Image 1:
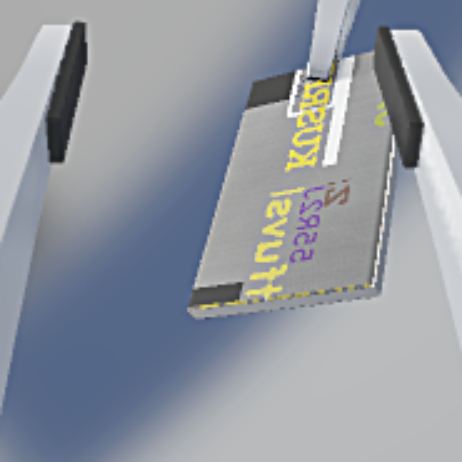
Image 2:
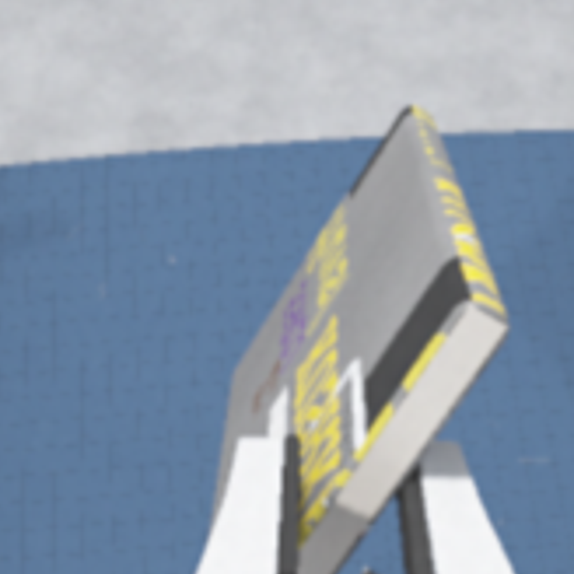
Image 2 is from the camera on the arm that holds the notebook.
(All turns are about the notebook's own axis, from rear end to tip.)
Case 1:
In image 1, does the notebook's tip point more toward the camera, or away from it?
toward

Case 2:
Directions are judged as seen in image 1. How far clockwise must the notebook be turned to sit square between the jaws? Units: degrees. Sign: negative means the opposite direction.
30

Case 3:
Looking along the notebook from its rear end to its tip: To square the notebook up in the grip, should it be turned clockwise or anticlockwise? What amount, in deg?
30 degrees anticlockwise

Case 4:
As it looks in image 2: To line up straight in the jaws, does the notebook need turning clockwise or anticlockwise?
anticlockwise

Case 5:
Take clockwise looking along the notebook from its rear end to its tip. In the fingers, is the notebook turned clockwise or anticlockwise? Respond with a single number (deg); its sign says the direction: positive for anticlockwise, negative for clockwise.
-30
